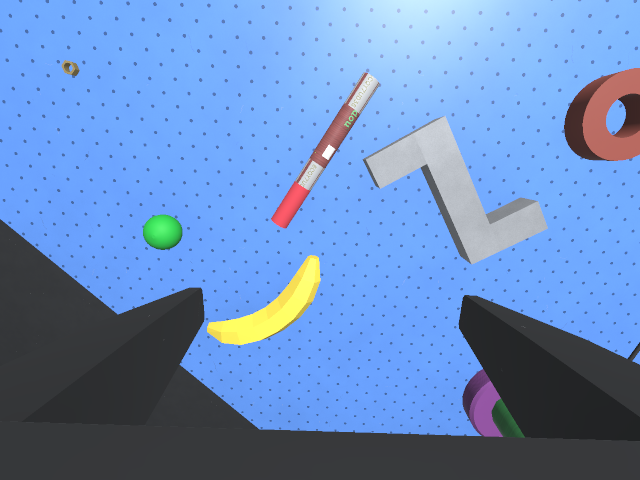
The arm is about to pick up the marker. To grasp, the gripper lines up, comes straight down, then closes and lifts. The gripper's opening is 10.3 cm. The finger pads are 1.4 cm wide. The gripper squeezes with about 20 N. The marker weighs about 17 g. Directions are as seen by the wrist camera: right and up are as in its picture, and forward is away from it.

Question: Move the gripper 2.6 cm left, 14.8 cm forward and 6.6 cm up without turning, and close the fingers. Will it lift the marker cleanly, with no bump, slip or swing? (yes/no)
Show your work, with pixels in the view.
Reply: Open fingertips: (238, 194) and (354, 197)
Their height above the table: 0.4 cm
Way in: clear.
The fingers overlap it by 1.2 cm from their tips.
Width at the pads: 2.8 cm
Once gripped, the pads press on it head-on.
Weight: about 17 g
Center of mass: (321, 156), 4.0 cm horizontally from the middle of where it's gripped
The pads can hold that.
Answer: yes

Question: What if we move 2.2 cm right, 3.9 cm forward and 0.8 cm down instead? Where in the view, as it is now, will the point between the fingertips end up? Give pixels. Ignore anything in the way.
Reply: (369, 305)

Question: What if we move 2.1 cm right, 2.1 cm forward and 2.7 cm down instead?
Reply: (374, 355)

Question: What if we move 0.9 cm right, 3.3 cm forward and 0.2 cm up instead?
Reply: (346, 288)

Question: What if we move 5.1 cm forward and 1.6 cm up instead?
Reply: (328, 259)
